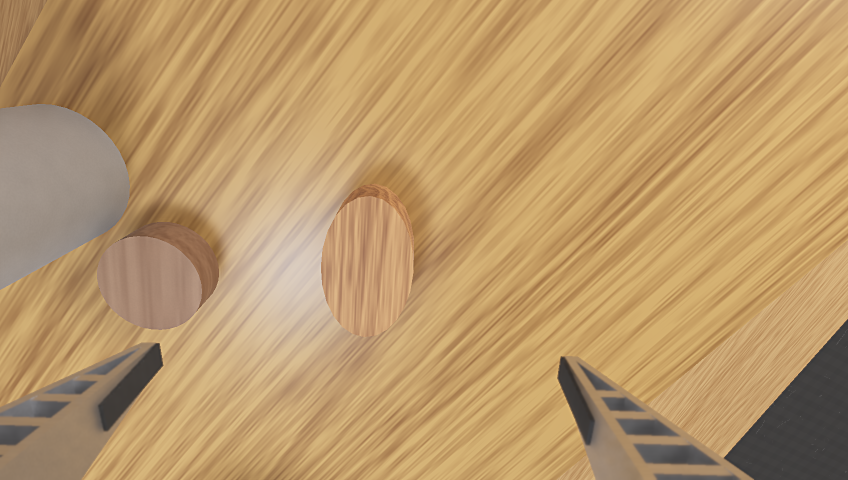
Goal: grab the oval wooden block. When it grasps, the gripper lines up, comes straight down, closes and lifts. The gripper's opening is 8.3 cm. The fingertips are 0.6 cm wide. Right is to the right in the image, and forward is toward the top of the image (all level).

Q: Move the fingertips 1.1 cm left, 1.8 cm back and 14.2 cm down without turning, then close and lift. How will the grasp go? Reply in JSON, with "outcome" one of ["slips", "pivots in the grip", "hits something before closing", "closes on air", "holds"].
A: {"outcome": "holds"}
